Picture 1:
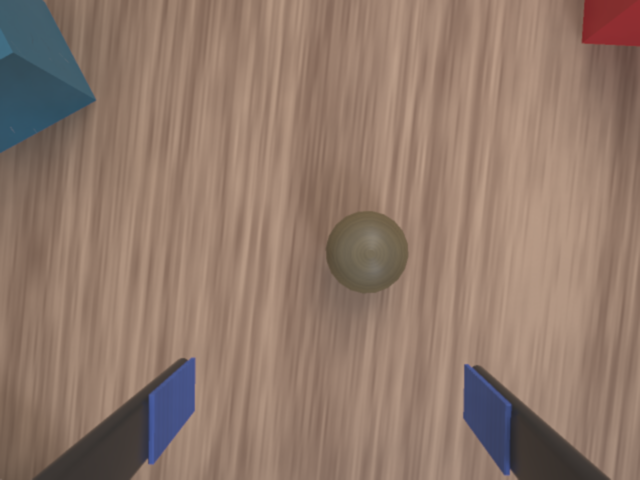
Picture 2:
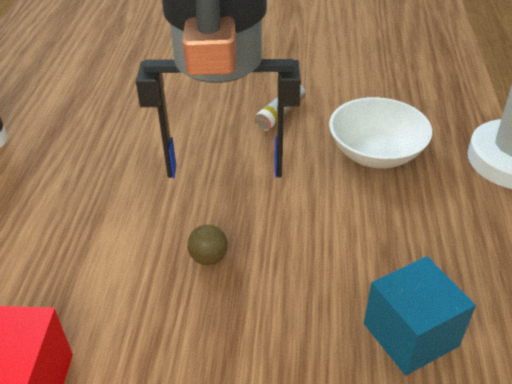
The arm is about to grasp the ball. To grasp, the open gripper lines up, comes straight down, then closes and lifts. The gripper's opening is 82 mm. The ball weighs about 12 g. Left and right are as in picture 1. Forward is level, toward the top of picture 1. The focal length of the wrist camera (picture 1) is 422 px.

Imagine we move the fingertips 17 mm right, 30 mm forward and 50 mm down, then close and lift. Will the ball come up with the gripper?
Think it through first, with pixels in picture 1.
Open fingertips: (273, 272) and (467, 275)
Their height above the table: 12 mm
Way in: clear.
The fingers overlap it by 21 mm from their tips.
Width at the pads: 33 mm
Once gripped, the pads press on it head-on.
Weight: about 12 g
Center of mass: (366, 252), 9 mm horizontally from the middle of where it's gripped
The pads can hold that.
Answer: Yes
